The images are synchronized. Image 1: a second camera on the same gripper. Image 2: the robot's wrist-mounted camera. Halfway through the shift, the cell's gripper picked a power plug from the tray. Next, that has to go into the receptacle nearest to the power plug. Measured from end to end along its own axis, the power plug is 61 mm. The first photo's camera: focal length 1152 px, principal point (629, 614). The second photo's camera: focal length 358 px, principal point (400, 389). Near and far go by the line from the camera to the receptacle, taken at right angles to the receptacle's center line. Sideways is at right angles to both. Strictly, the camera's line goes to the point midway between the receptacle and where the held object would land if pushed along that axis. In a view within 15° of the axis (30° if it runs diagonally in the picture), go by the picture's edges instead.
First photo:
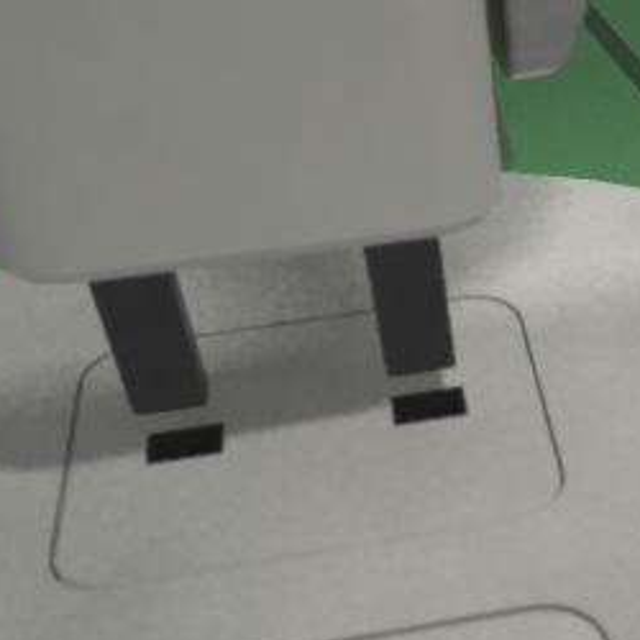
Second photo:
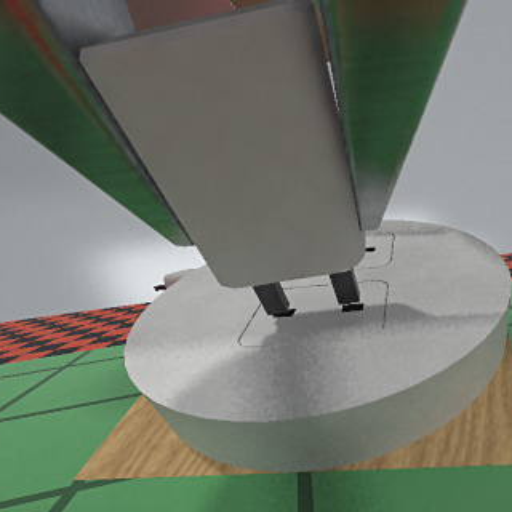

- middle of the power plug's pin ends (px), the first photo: (299, 383)
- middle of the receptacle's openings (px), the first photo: (308, 424)
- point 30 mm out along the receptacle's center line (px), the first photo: (210, 94)
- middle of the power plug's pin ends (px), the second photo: (314, 305)
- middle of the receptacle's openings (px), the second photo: (318, 310)
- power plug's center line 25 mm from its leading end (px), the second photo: (281, 224)
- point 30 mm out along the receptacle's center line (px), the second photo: (287, 207)
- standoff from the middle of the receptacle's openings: 3.0 mm
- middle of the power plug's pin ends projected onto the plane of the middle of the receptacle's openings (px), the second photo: (317, 314)
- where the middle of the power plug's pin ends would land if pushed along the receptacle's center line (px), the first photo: (306, 409)
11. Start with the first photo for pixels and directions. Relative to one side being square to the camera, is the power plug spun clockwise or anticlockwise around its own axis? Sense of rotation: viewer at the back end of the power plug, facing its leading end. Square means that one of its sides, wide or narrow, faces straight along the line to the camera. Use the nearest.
clockwise
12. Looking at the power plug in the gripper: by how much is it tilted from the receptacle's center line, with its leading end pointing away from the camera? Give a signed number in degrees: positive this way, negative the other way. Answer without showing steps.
-8
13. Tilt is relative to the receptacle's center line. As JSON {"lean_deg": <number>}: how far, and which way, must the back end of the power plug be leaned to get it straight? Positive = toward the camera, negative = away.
{"lean_deg": 8}
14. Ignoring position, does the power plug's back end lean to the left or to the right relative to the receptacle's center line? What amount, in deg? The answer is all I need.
3° right
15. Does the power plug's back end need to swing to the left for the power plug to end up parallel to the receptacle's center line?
yes
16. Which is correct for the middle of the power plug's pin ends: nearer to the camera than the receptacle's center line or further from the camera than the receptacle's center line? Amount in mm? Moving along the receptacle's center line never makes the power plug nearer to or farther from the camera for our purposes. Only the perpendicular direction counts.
2.2 mm further
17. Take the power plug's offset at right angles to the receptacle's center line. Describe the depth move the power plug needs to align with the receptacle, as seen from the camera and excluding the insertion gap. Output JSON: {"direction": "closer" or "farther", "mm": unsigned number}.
{"direction": "closer", "mm": 2.2}
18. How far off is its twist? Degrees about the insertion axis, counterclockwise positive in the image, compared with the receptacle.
+3
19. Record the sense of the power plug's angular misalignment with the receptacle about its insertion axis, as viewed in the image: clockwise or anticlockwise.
anticlockwise
